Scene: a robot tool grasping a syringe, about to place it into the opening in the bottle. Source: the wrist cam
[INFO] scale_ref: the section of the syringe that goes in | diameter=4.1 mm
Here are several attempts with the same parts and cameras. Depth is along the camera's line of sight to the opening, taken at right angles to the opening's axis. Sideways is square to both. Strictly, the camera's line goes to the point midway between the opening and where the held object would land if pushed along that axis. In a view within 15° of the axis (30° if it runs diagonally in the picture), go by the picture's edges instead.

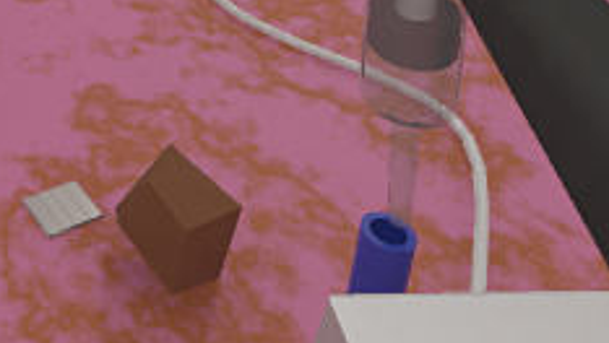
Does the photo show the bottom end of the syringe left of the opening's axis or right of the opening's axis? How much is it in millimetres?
right, 1 mm

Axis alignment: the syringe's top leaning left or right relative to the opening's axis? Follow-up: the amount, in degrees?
left, 5 deg

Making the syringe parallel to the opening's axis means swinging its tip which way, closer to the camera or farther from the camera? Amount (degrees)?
closer, 6 deg

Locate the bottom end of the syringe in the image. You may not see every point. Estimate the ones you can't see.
[398, 219]

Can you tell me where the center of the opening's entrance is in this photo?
[388, 231]

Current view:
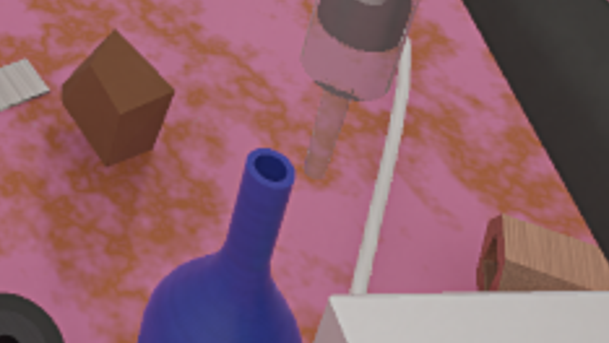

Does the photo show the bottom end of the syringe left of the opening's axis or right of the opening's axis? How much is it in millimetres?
right, 6 mm

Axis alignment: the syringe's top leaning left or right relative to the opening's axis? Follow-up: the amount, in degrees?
0 deg

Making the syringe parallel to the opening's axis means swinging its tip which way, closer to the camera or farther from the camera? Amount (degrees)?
closer, 1 deg

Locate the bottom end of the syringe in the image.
[314, 170]

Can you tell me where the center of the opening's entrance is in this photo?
[270, 167]

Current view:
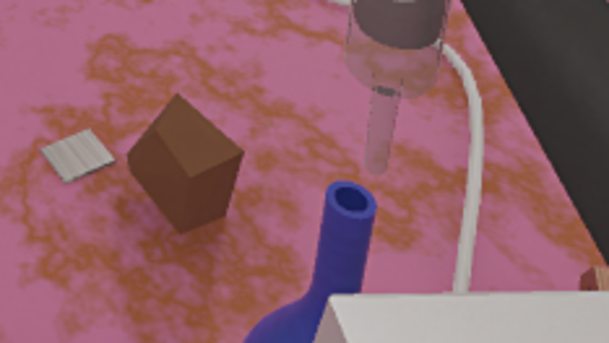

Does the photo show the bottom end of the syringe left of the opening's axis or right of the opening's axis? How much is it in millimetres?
right, 3 mm

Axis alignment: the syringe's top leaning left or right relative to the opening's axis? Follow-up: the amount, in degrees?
left, 1 deg

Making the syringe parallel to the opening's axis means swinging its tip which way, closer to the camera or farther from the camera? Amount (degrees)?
closer, 8 deg

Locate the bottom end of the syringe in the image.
[375, 166]

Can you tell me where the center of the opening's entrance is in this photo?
[351, 199]

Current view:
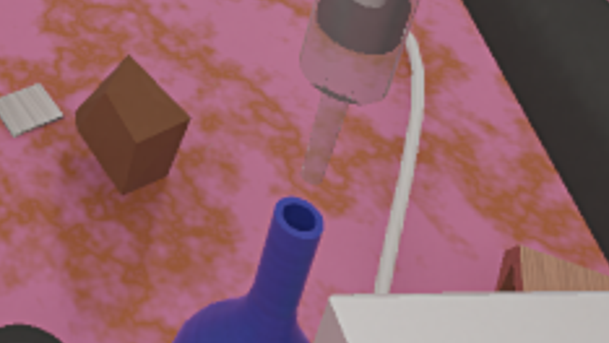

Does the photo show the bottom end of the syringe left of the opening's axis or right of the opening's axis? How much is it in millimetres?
0 mm

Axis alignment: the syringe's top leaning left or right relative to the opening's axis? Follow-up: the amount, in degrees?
0 deg

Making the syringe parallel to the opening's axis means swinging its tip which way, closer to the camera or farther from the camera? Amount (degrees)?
0 deg

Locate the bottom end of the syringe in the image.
[311, 176]

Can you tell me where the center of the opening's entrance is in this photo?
[299, 217]

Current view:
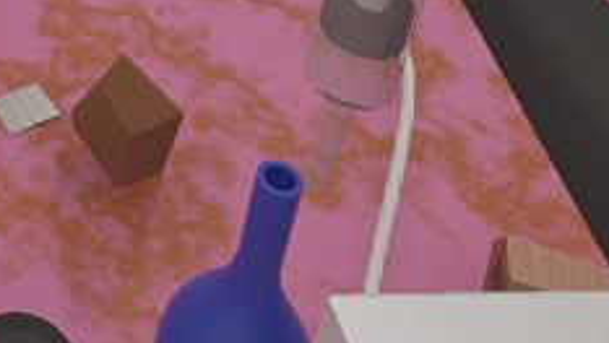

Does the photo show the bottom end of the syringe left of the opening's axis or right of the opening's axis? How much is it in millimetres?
right, 6 mm

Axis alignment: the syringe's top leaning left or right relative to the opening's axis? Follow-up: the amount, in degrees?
0 deg

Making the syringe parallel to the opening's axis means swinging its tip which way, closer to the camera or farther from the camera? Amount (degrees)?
0 deg

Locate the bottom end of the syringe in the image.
[317, 187]

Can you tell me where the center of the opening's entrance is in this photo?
[280, 178]

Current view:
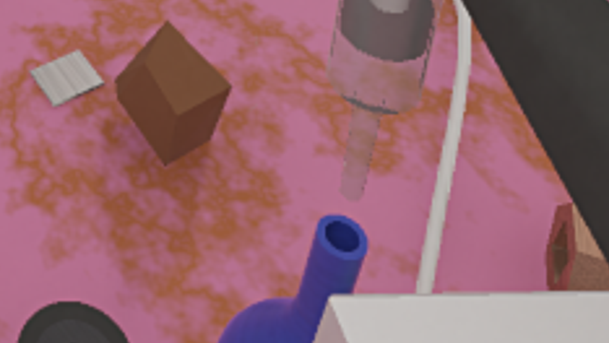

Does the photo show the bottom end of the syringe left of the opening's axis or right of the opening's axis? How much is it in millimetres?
left, 1 mm

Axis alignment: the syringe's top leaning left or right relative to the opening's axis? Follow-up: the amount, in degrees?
left, 4 deg

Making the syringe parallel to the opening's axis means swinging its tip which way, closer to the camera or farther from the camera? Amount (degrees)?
farther, 6 deg

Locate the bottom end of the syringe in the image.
[351, 193]

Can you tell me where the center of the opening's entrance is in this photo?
[342, 236]

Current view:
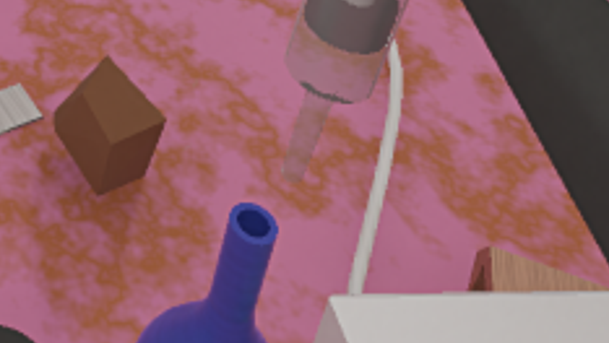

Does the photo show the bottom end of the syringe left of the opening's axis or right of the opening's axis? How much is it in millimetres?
right, 3 mm

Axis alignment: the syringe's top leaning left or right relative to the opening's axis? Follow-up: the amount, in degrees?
right, 2 deg

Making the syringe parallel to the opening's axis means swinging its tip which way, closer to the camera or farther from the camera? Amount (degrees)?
farther, 1 deg

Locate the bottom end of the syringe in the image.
[291, 174]

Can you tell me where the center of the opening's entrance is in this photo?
[253, 223]

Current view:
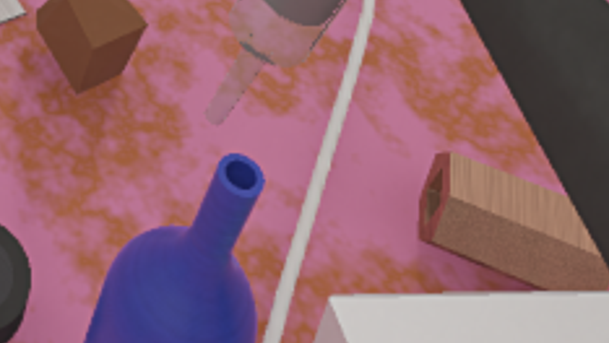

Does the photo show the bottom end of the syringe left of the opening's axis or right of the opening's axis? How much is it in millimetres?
left, 7 mm

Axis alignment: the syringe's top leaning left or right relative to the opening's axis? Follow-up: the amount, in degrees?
right, 7 deg

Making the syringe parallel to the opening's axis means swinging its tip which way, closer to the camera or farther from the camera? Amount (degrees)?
farther, 5 deg

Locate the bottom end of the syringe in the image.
[214, 116]

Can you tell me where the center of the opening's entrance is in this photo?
[241, 174]
